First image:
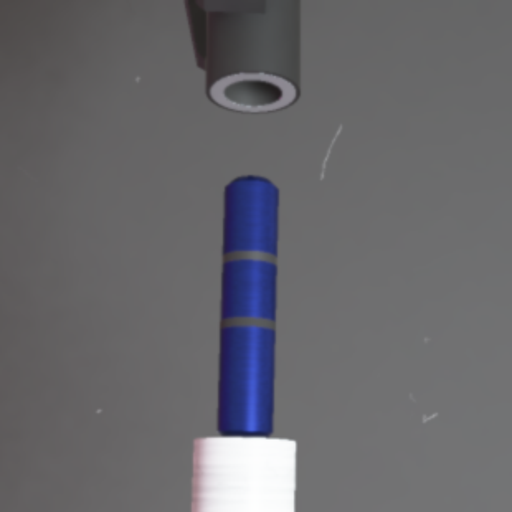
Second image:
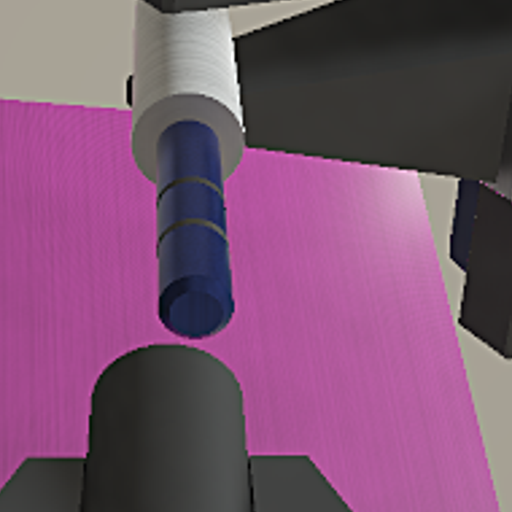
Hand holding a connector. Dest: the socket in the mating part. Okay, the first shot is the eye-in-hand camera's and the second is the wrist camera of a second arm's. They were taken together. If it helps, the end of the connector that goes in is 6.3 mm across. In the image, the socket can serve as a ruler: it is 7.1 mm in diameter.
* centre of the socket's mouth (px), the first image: (253, 93)
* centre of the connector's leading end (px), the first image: (251, 182)
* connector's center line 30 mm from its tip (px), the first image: (244, 440)
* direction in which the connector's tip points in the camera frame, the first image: [0.02, -0.99, 0.10]
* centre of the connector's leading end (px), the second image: (196, 314)
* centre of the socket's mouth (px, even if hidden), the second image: (167, 405)
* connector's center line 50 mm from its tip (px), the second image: (183, 61)
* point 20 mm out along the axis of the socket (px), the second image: (166, 258)
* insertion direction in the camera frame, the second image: [0.02, 0.47, -0.88]
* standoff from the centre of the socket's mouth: 12 mm
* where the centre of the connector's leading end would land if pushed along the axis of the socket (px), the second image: (199, 407)
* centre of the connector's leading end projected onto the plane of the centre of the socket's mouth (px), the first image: (252, 84)

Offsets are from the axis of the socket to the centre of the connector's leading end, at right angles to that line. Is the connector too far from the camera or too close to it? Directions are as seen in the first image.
Too close to the camera, by 2 mm.

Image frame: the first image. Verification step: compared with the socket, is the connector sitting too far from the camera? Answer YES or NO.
NO

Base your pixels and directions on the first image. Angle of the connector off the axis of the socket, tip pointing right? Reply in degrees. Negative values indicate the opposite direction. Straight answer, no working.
+1

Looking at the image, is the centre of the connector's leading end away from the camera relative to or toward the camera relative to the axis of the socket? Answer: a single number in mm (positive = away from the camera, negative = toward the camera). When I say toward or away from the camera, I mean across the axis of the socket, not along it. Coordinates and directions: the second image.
0
